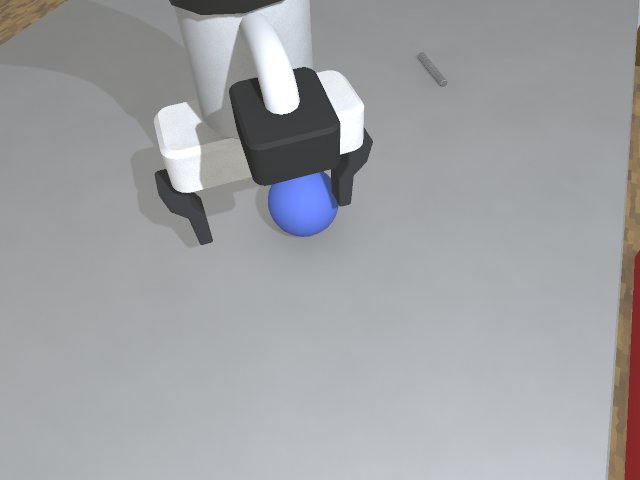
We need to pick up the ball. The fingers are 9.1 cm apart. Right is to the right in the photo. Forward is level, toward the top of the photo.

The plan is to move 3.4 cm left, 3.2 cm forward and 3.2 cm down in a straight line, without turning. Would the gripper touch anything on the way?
Yes.
